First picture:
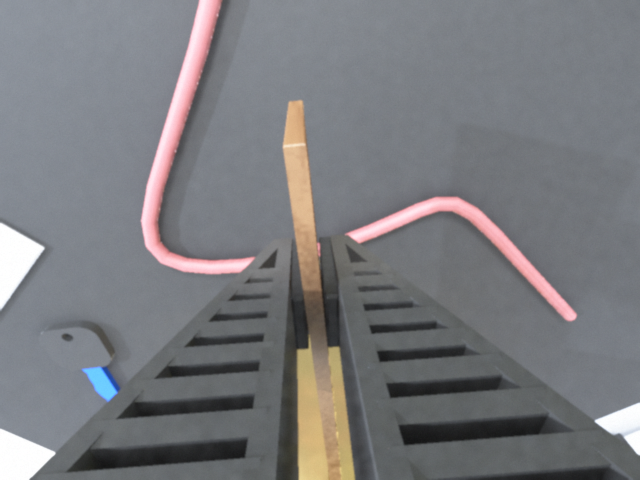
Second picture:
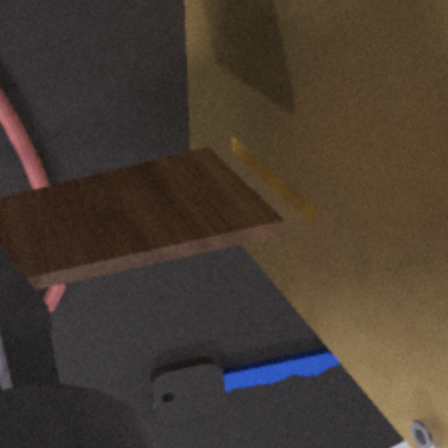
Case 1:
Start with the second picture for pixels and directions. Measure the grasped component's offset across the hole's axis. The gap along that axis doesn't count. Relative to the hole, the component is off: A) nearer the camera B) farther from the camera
A
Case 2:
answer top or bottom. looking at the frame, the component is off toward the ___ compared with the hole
bottom
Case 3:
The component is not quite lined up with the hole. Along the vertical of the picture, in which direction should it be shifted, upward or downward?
Upward
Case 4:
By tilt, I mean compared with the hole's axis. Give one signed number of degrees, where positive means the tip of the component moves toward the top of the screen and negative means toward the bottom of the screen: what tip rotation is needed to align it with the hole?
-2
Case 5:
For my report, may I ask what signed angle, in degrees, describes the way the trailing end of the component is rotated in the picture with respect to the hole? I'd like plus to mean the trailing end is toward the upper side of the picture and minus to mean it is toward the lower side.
-2°
